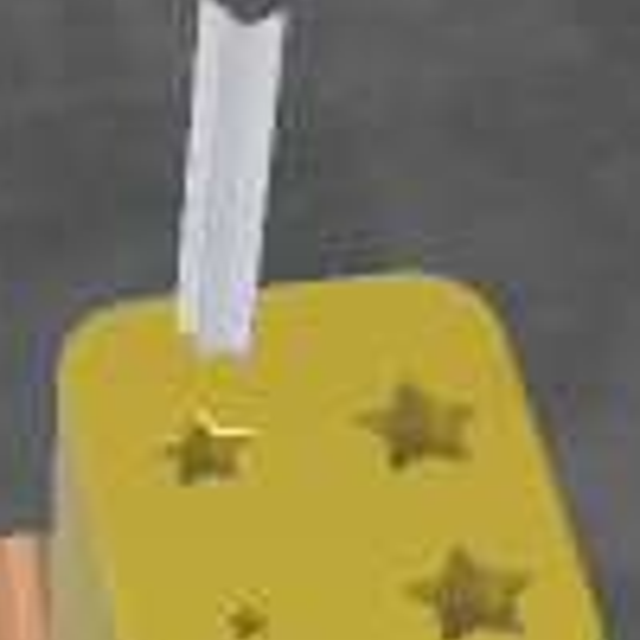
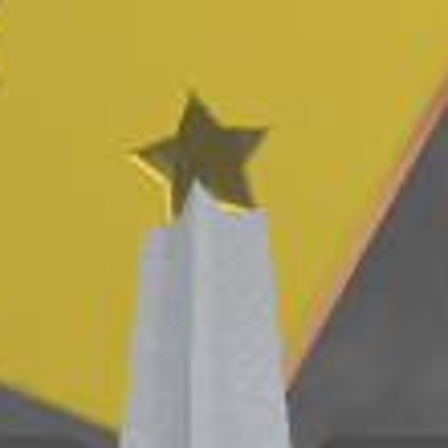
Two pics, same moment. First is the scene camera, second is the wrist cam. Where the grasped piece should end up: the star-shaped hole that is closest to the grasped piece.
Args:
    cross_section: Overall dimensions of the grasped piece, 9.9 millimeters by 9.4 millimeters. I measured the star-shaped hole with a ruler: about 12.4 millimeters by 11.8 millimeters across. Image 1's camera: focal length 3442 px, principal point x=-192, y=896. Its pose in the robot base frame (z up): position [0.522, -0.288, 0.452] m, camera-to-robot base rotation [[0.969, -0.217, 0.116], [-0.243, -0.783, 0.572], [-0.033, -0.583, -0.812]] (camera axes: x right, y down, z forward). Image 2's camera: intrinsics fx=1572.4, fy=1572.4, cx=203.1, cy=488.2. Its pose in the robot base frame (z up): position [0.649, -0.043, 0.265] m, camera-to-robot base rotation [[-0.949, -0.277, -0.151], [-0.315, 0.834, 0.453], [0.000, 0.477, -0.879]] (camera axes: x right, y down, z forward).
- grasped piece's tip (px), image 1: x=216, y=331
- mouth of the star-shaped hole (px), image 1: x=205, y=450
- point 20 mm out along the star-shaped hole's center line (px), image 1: x=214, y=340
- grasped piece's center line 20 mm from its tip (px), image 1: x=227, y=211
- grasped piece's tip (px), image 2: x=206, y=240
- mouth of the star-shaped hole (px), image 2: x=203, y=164
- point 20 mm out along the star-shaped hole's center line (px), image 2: x=203, y=237
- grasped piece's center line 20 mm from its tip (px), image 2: x=207, y=337
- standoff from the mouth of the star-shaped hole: 22.1 mm
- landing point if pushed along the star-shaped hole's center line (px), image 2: x=206, y=159
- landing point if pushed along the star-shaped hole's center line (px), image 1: x=205, y=454
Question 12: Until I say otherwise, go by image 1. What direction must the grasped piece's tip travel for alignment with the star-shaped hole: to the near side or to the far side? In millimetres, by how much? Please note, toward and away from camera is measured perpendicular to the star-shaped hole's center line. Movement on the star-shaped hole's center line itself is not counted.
0.6 mm to the far side
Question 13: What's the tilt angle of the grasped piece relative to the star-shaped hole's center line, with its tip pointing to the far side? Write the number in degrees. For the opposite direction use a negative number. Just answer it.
0
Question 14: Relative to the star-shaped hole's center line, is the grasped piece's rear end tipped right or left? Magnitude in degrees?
0°
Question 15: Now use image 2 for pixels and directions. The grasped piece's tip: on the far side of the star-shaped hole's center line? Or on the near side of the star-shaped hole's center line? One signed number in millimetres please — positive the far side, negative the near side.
-0.5
